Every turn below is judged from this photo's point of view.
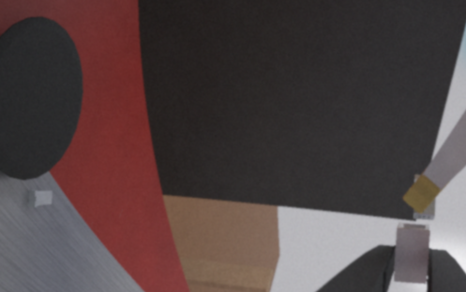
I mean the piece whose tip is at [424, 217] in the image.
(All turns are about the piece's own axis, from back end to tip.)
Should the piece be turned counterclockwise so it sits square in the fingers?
yes
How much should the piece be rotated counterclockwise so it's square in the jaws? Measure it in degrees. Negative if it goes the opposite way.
+32
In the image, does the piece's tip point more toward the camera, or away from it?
toward
